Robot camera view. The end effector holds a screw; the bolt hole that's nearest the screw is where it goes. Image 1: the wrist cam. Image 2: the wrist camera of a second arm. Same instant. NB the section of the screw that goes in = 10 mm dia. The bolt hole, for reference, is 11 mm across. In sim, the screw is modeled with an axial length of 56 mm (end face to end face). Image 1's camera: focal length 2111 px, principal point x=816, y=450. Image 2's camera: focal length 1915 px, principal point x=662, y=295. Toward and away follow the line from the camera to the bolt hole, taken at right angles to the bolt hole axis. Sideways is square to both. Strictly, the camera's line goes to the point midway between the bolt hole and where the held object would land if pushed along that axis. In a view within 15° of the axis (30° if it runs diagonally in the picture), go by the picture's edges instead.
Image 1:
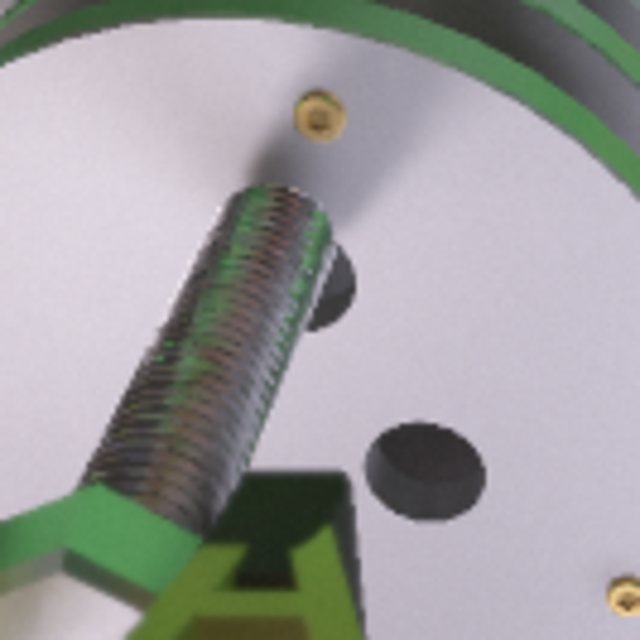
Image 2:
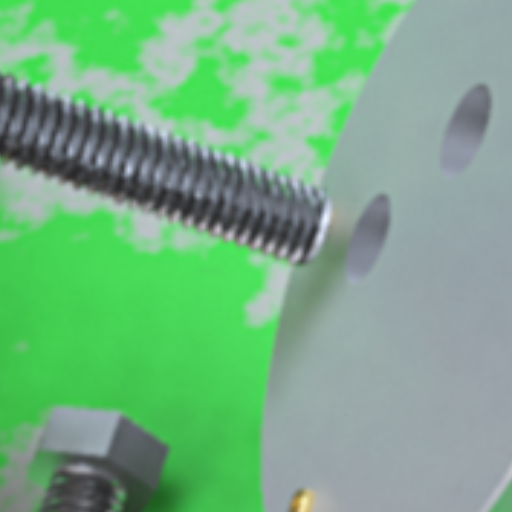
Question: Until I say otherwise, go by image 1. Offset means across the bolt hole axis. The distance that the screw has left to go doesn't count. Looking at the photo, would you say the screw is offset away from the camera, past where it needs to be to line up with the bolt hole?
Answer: No
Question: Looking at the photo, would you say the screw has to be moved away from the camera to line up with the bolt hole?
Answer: Yes
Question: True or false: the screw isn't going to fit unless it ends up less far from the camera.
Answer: False
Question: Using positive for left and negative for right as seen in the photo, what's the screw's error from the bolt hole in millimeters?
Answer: +2.5 mm
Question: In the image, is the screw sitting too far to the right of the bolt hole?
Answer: No
